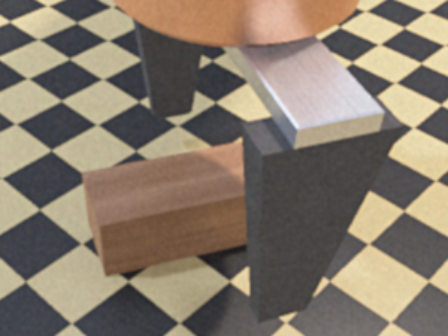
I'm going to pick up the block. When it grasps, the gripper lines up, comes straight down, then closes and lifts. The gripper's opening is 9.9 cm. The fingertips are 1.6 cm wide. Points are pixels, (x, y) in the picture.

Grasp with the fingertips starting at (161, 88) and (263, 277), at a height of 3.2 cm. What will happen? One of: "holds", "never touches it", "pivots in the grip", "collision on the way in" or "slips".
never touches it
